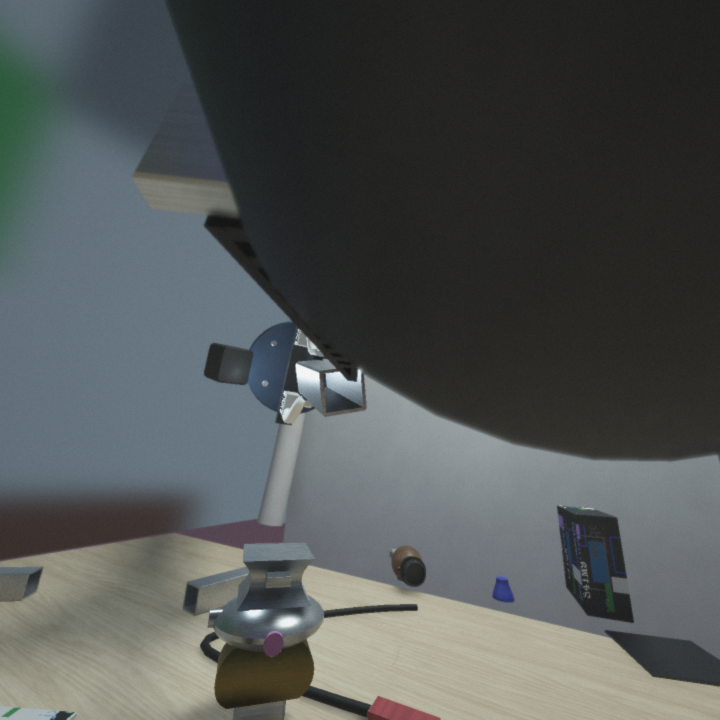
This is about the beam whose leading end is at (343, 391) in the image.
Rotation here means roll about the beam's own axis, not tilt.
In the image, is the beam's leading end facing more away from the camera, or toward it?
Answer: Toward

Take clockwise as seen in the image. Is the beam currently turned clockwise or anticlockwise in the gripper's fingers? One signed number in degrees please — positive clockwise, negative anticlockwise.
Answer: -18

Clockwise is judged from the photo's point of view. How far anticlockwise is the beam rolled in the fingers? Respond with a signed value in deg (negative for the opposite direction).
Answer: 18

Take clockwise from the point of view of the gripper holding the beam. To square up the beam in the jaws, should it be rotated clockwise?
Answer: No

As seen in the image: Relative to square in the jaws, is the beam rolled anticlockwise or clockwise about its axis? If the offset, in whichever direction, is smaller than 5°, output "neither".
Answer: Anticlockwise
